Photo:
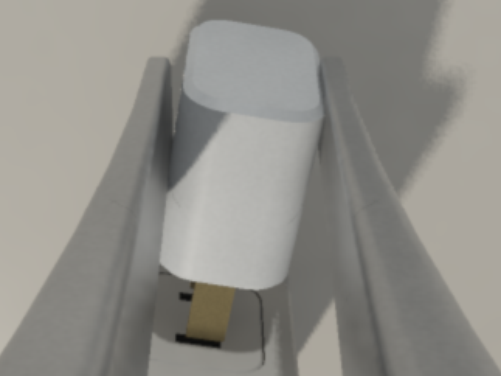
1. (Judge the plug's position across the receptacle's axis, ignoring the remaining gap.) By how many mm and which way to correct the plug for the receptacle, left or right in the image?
1.0 mm left
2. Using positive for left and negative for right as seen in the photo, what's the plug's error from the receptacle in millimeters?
-1.0 mm
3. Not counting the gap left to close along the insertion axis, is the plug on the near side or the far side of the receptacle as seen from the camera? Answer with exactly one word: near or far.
far
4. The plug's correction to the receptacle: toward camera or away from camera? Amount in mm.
Toward camera, 0.9 mm.
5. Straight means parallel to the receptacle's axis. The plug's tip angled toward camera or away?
away
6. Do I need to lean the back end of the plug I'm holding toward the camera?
No.
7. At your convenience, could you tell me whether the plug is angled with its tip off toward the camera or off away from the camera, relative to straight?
Away
